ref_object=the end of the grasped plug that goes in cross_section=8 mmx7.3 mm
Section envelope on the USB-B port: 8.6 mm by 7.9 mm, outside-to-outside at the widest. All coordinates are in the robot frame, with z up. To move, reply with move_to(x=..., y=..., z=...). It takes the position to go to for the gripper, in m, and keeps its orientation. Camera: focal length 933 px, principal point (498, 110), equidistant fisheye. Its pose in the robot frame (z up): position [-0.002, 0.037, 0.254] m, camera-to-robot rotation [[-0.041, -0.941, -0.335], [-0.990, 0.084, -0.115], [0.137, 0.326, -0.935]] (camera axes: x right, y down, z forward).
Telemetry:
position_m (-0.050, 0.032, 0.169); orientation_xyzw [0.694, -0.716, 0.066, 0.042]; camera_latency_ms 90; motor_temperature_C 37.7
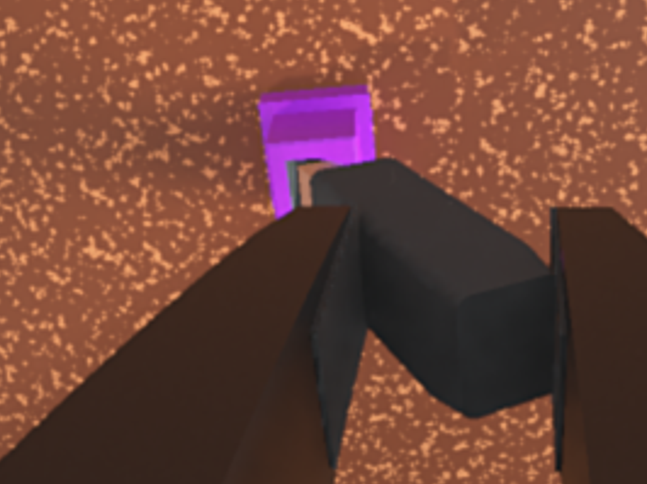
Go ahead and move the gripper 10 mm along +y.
move_to(x=-0.050, y=0.042, z=0.169)
